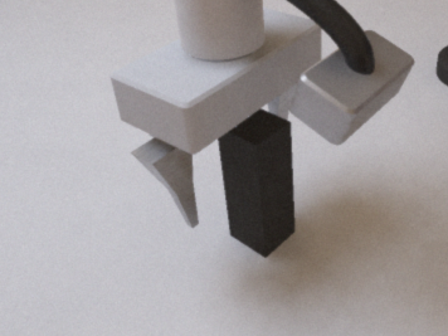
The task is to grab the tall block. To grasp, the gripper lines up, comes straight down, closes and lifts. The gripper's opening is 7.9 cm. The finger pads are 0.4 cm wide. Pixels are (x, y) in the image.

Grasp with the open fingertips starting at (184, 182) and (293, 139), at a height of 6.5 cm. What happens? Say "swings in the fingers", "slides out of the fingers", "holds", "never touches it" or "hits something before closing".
holds
